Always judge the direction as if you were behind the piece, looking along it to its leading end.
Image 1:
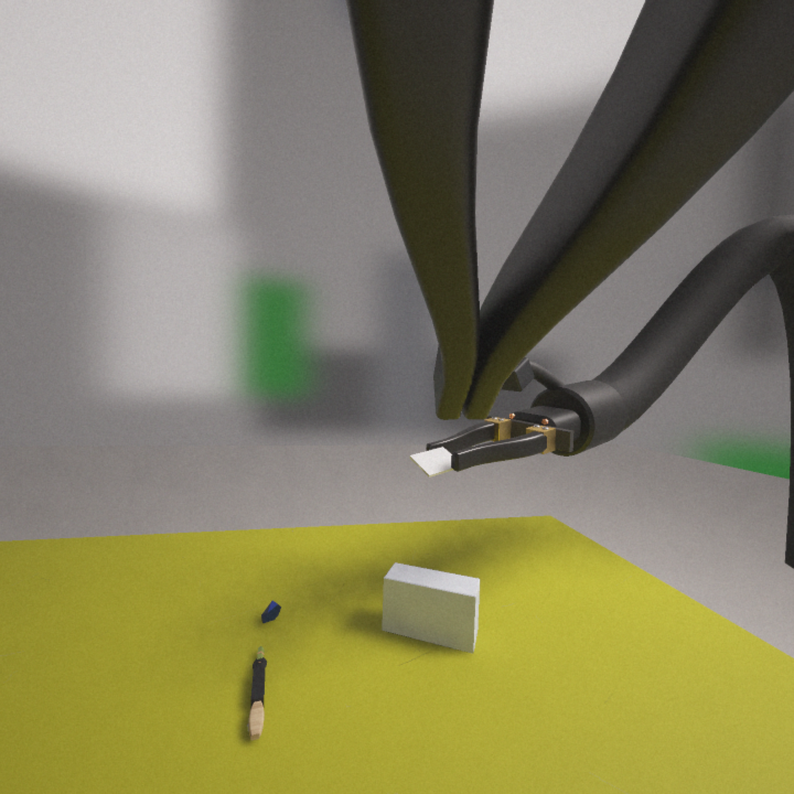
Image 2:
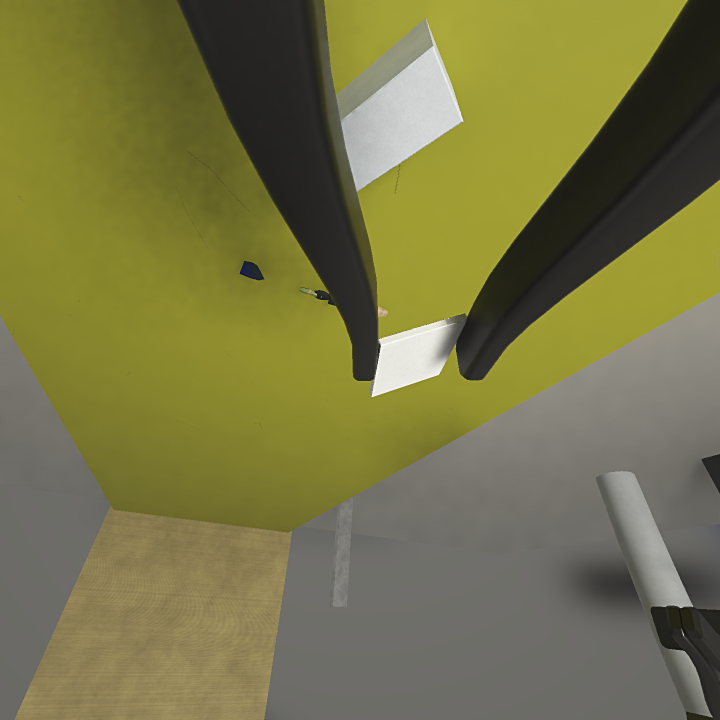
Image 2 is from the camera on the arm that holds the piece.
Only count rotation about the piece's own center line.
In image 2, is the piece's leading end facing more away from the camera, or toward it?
away
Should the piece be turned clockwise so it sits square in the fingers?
yes
